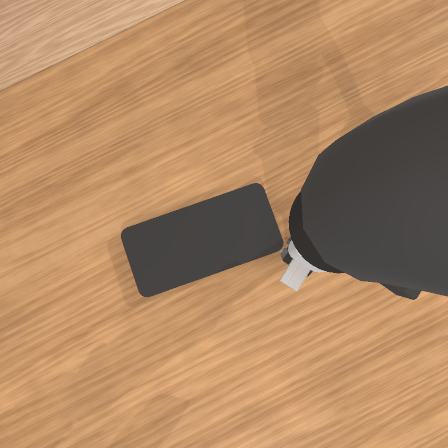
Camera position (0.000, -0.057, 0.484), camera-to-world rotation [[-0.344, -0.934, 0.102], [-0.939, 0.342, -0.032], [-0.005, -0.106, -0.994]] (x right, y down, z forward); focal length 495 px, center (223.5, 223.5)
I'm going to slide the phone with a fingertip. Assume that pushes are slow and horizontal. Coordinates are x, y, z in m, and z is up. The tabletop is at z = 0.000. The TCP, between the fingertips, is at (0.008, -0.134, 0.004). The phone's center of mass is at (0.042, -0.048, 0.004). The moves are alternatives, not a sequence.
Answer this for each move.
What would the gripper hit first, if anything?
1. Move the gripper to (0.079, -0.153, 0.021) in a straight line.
Nothing
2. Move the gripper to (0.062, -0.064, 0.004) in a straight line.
The phone
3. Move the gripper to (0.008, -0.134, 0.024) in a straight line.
Nothing
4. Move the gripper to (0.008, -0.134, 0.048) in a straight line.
Nothing
